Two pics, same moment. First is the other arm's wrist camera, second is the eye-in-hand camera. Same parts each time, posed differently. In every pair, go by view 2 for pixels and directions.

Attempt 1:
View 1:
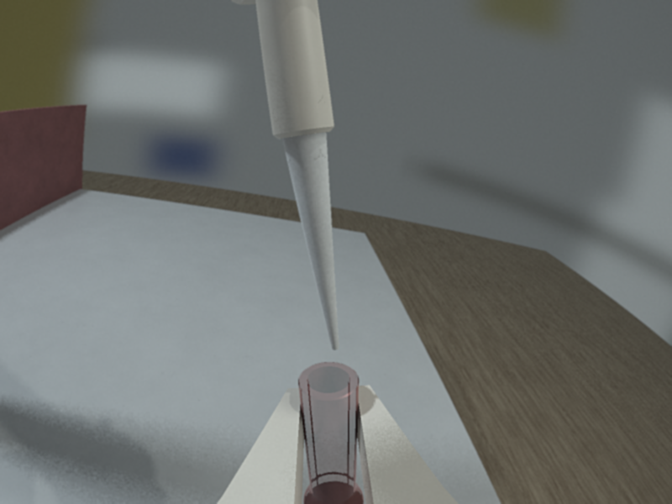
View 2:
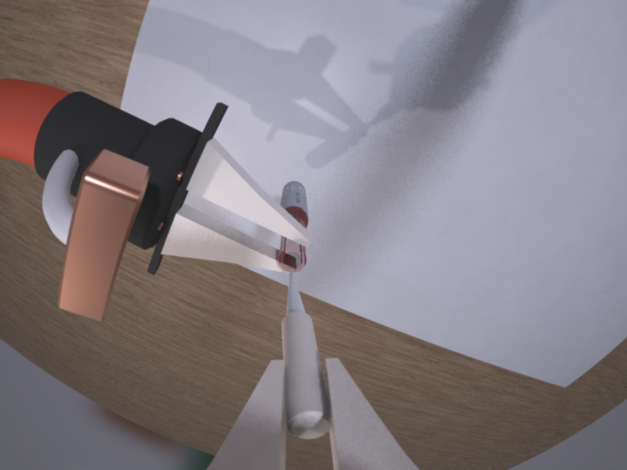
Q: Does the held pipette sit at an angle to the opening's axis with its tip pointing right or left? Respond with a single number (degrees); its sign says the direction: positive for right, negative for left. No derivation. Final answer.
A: -3.1

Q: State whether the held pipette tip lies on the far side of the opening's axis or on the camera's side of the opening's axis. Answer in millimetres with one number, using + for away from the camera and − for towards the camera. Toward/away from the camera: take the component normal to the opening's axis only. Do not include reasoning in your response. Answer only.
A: 2.1

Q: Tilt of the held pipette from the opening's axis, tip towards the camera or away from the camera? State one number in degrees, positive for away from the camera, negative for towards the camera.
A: 5.3

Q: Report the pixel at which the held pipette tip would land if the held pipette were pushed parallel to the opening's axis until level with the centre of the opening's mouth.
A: [291, 263]

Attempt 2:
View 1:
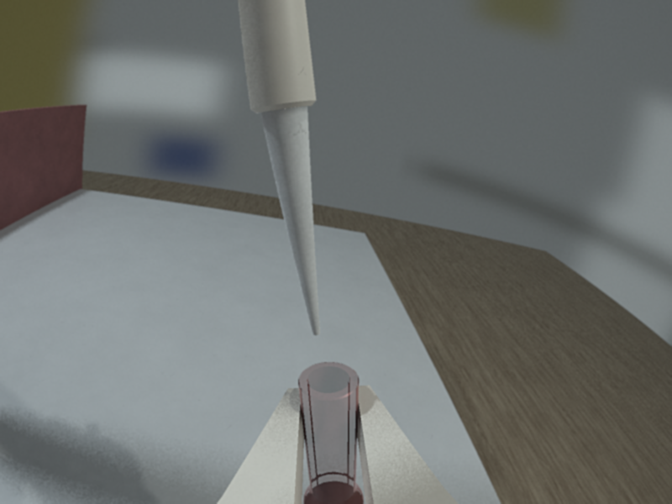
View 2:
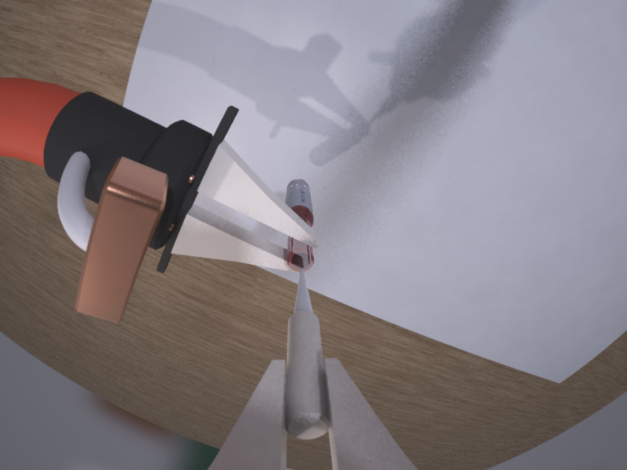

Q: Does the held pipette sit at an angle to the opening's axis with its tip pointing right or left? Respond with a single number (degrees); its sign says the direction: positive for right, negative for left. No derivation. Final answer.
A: 0.4

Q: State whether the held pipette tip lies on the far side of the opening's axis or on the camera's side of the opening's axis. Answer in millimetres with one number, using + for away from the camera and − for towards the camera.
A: -2.6

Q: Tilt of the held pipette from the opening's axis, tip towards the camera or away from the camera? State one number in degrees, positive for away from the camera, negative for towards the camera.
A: 6.2

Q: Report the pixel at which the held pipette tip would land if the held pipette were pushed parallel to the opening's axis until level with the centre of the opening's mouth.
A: [301, 257]
